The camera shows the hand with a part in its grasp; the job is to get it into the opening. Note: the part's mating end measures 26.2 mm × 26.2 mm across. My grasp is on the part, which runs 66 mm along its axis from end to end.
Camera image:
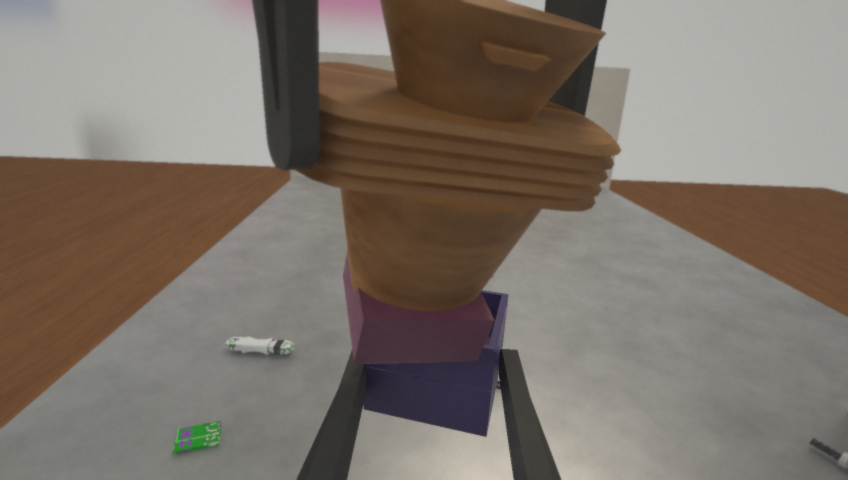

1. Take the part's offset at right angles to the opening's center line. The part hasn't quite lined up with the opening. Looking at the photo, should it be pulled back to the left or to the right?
It should be pulled back to the right.
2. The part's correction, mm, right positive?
9.0 mm
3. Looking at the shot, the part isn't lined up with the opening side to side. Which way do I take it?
Right
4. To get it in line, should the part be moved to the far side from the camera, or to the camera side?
To the far side from the camera, 16.3 mm.
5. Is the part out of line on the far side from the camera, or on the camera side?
On the camera side, 16.3 mm.
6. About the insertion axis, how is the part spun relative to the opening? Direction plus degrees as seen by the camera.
CCW 30°
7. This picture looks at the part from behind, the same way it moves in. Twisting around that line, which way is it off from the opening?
Counterclockwise.
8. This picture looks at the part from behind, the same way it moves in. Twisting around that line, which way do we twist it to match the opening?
Clockwise.
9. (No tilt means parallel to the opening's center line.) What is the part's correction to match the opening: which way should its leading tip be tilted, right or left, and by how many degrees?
Right, 11 degrees
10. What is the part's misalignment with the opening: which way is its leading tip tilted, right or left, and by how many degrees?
Left, 11 degrees
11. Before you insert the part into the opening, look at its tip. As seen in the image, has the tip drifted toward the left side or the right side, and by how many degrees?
The left side, 11 degrees
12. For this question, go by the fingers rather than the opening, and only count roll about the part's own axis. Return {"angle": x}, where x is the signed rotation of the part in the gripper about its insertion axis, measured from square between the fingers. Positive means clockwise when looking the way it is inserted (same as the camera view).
{"angle": 21}
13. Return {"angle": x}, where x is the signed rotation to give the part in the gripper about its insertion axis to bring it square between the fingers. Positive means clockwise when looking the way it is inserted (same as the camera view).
{"angle": -21}
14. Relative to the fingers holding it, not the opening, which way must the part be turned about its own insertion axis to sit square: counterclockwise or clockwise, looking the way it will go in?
Counterclockwise
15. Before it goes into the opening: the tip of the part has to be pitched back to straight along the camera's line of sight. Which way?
Toward the lens
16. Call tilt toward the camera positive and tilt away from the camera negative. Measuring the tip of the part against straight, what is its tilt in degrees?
-14°
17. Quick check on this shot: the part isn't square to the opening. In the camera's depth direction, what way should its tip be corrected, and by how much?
Toward the camera, 14°
